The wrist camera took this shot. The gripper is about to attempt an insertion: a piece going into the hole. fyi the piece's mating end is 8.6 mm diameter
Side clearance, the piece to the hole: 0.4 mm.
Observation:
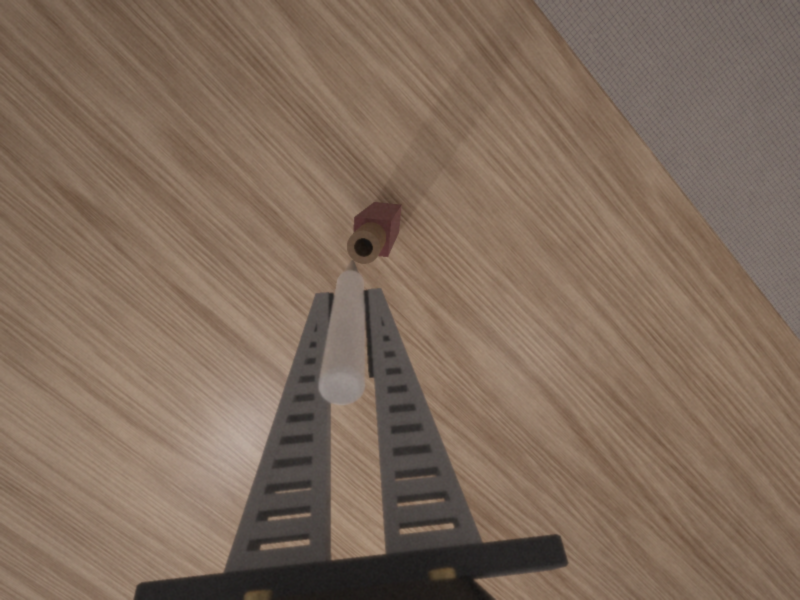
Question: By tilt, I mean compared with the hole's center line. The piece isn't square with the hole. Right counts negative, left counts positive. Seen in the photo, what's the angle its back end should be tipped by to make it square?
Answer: 9°
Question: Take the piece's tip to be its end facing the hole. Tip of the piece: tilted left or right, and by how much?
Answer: Left by 9°
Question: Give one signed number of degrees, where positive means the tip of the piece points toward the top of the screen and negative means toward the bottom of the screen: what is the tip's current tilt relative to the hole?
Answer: 3
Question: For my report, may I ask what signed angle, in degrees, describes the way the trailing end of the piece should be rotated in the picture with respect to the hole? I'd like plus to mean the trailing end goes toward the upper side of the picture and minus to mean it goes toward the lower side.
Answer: +3°
